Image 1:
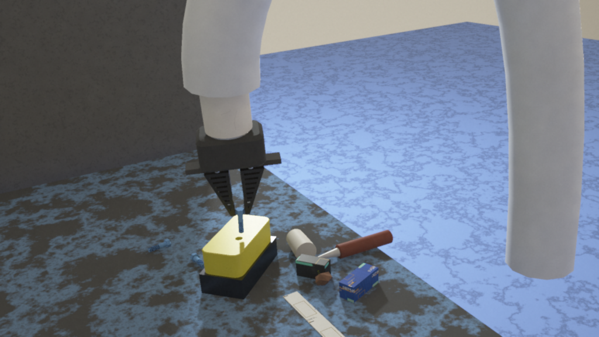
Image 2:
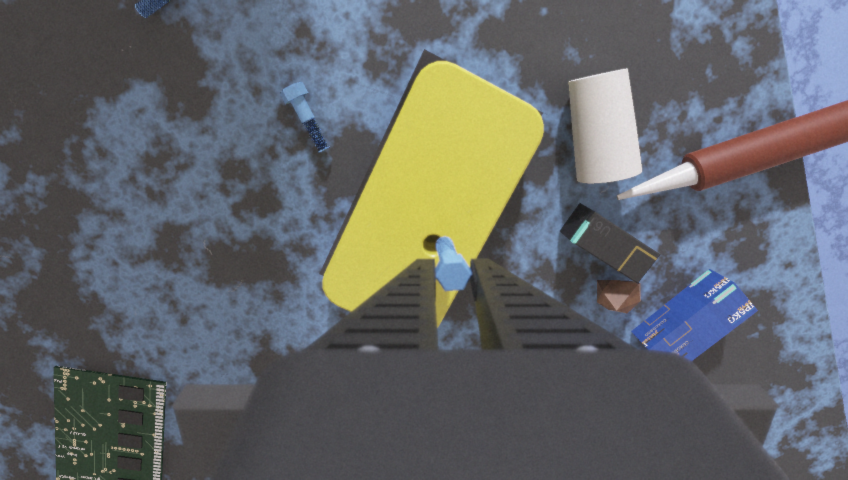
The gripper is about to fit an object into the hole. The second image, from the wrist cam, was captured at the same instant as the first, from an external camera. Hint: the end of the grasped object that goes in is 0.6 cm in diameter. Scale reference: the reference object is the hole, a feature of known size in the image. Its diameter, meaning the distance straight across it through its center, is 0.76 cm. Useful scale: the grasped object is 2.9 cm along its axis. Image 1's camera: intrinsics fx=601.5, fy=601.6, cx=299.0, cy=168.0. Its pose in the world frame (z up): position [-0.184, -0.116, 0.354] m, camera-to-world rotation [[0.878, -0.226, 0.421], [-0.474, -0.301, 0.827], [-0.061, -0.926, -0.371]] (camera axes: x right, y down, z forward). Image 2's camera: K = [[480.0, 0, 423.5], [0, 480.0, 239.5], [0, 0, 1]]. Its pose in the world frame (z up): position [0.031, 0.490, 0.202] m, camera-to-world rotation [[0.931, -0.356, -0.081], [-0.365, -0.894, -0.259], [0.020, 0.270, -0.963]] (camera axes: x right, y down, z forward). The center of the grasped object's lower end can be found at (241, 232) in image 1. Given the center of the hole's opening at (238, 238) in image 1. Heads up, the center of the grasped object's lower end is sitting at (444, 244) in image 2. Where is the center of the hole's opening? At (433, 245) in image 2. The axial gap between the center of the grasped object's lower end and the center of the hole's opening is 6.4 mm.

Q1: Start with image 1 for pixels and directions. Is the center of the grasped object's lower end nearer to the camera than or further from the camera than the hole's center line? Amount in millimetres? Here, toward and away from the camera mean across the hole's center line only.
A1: 2.0 mm further
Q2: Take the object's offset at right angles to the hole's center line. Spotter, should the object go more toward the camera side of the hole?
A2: Yes
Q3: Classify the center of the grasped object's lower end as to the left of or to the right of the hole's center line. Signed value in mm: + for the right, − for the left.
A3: 3.5
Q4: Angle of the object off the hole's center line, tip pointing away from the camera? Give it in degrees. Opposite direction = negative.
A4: 2
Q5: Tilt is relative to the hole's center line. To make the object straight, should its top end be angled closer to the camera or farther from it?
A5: It should be angled farther from the camera.
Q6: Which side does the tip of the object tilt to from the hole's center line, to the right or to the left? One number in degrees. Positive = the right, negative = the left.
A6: -2
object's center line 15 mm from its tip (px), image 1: (240, 220)
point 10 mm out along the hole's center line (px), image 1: (238, 230)
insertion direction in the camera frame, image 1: [0.06, 0.93, 0.37]
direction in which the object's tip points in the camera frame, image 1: [0.02, 0.92, 0.40]
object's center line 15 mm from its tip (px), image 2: (448, 259)
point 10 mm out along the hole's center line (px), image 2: (434, 253)
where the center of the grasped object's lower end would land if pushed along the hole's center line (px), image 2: (443, 239)
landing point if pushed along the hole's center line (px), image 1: (241, 237)
